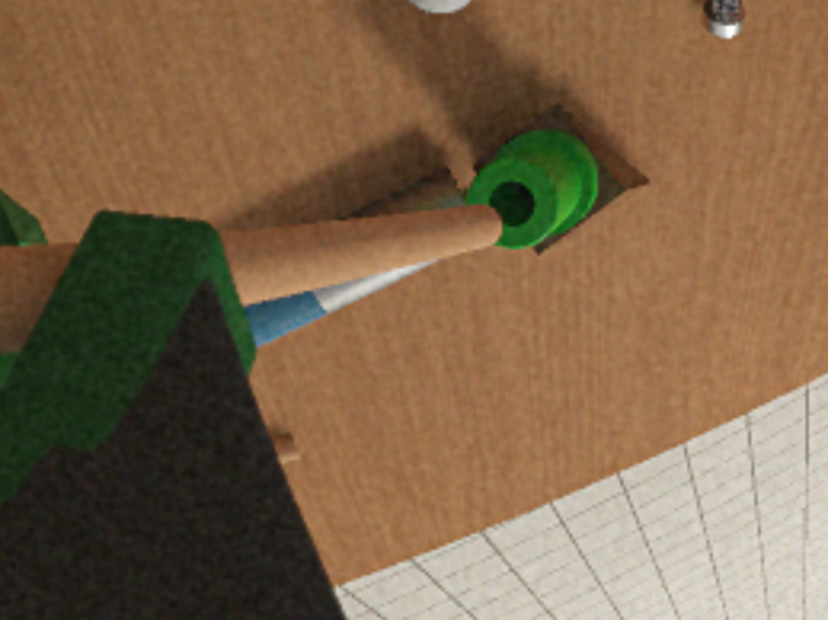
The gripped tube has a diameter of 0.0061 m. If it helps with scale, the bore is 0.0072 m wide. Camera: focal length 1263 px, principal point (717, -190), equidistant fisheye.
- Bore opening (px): (512, 203)
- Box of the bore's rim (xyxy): [489, 181, 535, 226]
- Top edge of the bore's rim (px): (512, 181)
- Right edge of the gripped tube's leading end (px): (501, 226)
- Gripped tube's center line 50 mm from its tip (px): (361, 247)
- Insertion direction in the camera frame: [0.03, 0.18, 0.98]
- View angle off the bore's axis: 13 degrees
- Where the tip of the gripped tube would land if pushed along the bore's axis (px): (504, 209)
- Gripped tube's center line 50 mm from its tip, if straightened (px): (379, 294)
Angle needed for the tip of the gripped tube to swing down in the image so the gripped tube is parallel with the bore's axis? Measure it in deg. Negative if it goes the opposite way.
-5
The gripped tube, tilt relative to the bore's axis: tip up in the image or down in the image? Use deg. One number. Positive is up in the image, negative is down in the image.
-5
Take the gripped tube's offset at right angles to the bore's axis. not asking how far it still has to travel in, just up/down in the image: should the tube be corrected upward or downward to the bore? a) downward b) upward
b
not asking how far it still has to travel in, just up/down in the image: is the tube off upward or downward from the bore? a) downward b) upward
a
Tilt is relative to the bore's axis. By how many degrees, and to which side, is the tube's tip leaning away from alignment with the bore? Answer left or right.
2 degrees, right
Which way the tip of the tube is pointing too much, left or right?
It points too much to the right.
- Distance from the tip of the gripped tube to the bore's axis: 0.16 cm
